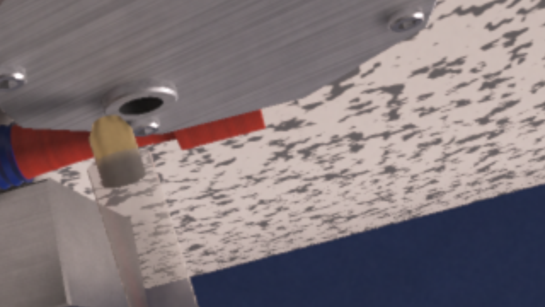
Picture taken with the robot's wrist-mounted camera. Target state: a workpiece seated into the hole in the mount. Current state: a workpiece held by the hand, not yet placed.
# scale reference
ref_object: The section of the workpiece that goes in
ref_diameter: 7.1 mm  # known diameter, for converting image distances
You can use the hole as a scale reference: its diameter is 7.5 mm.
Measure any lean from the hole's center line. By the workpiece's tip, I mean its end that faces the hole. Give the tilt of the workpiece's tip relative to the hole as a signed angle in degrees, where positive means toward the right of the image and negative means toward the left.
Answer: -5.5°
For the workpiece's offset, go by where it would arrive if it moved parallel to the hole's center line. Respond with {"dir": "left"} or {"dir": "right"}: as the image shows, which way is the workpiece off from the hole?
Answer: {"dir": "left"}
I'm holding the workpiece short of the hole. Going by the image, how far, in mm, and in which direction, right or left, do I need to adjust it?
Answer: 6.0 mm, right
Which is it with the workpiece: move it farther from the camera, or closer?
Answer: Move it farther from the camera, 1.2 mm.
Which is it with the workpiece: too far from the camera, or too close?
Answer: Too close to the camera, 1.2 mm.
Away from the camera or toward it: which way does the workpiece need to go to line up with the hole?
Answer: away
